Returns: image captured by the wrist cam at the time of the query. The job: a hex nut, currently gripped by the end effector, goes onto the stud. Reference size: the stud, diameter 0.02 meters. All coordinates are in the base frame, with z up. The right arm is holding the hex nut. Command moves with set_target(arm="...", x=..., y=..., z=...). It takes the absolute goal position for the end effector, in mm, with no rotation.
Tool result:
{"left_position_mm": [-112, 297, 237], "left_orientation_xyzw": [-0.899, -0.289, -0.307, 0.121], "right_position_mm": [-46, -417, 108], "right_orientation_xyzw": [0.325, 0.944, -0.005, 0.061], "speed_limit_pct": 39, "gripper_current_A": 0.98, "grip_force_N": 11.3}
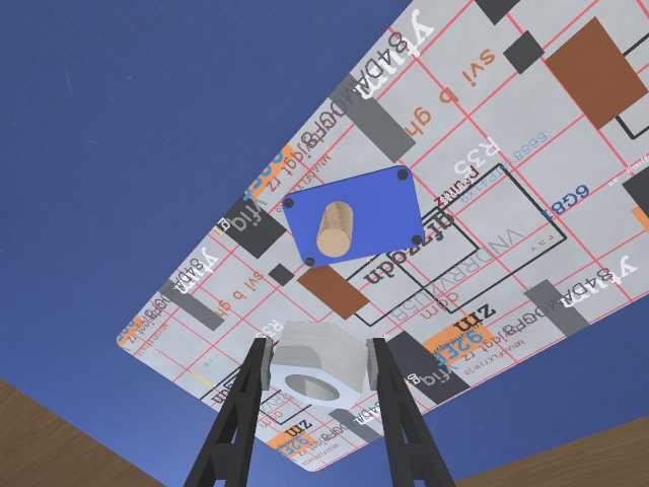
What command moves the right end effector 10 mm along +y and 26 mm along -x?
set_target(arm="right", x=-72, y=-407, z=108)
